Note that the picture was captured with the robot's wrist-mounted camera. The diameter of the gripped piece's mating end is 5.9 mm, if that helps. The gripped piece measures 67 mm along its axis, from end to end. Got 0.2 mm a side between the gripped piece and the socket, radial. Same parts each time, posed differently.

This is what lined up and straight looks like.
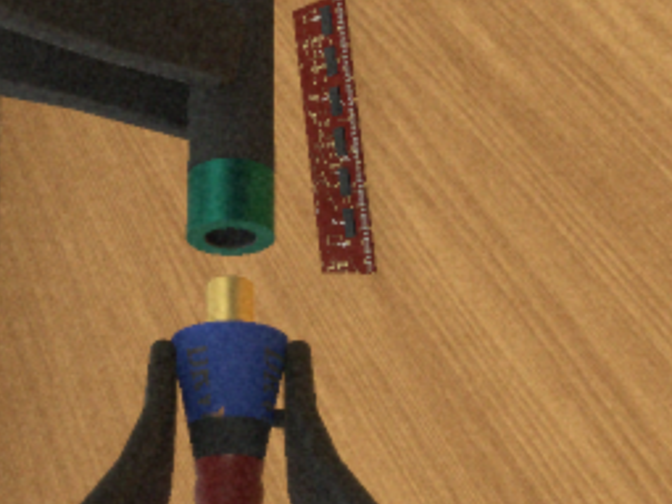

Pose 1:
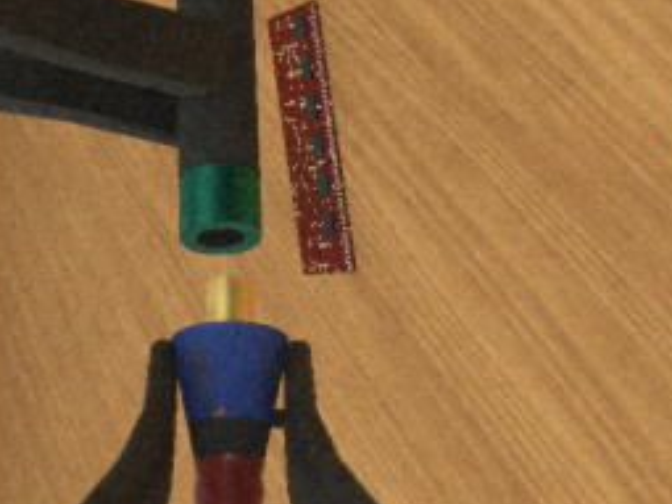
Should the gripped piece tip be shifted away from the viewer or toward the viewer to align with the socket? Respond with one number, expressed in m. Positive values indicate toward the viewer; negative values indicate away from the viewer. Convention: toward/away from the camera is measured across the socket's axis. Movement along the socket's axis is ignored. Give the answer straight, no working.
-0.012
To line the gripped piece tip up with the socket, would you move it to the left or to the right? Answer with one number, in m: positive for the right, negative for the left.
-0.001
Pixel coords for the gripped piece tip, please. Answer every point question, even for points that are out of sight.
(230, 284)

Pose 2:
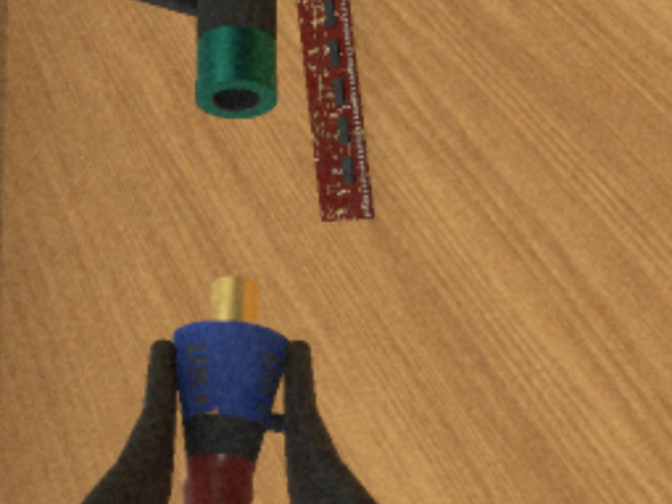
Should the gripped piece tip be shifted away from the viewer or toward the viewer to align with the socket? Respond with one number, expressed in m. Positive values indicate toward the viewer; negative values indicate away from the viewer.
-0.007
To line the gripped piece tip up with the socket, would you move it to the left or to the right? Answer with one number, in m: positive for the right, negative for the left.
0.000
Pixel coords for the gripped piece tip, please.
(236, 284)

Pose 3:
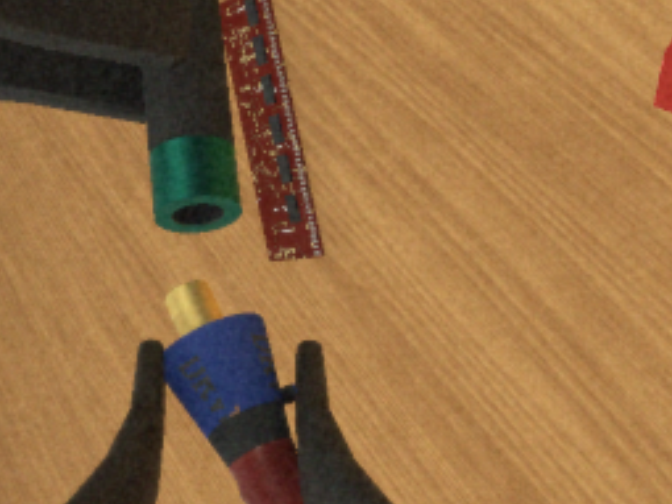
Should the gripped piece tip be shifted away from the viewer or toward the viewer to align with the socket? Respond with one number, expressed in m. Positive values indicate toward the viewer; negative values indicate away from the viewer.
0.000
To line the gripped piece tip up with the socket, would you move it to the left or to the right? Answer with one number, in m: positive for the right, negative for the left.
0.002
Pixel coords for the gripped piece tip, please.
(186, 292)

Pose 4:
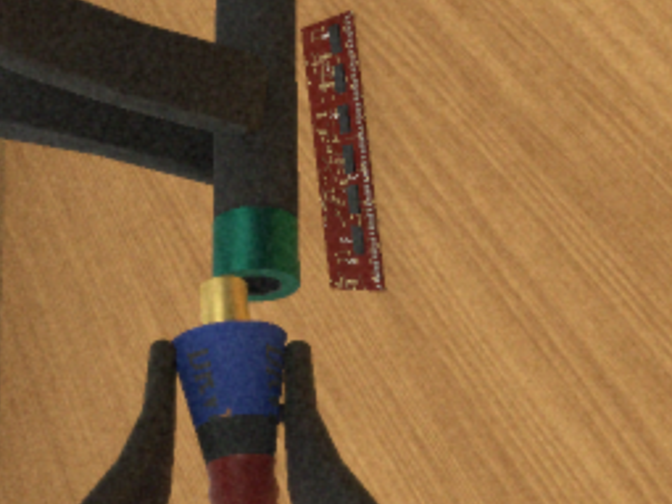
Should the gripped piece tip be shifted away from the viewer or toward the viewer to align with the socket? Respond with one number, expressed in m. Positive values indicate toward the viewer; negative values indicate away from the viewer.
-0.005
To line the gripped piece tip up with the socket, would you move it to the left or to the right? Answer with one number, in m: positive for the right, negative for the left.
0.004
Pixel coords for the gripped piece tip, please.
(222, 284)

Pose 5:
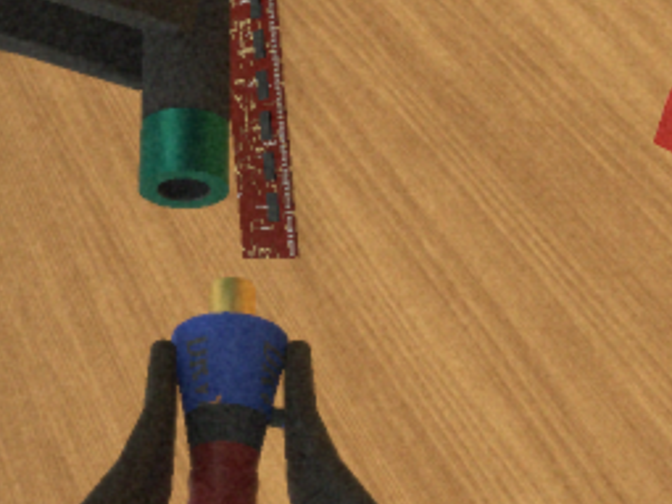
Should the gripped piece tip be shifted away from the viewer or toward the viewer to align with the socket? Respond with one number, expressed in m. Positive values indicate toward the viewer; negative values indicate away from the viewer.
0.008
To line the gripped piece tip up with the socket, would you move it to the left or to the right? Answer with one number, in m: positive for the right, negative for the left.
-0.006
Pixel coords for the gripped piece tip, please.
(232, 288)

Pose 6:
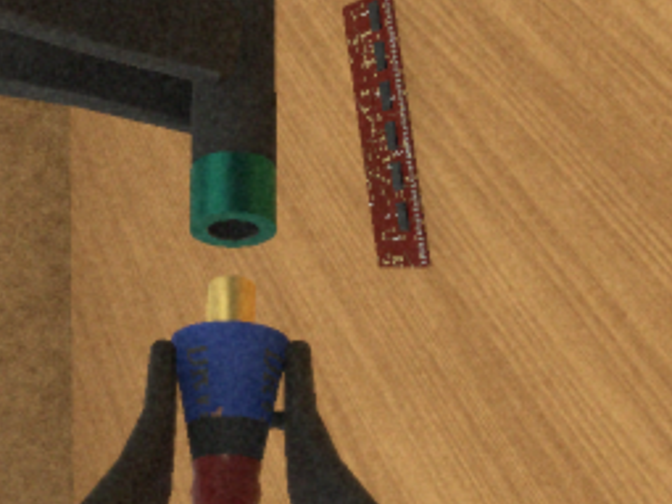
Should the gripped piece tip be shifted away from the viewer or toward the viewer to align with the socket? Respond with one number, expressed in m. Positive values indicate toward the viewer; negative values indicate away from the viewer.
-0.002
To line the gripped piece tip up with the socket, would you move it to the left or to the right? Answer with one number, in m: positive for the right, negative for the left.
0.000
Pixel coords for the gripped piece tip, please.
(231, 284)

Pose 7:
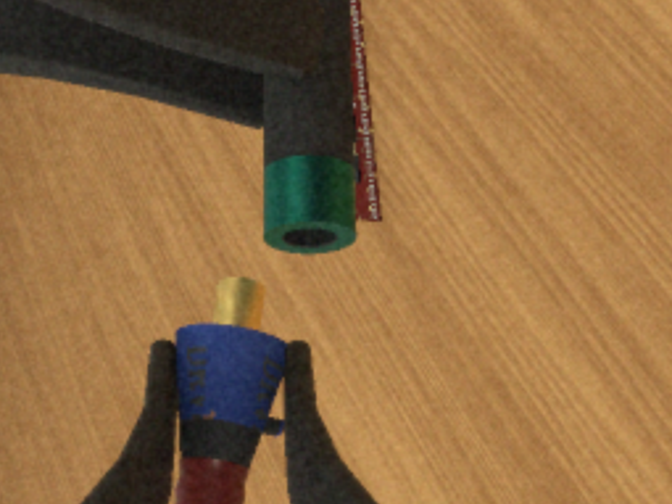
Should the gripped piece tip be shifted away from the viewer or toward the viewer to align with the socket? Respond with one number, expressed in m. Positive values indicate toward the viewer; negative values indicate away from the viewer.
0.007
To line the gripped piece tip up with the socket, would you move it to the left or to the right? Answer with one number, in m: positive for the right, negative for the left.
0.008
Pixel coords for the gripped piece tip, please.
(242, 284)
